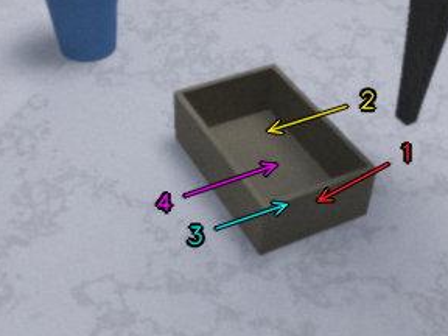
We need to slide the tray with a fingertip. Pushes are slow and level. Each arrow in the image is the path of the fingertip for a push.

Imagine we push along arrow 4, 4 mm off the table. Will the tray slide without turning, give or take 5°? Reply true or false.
true
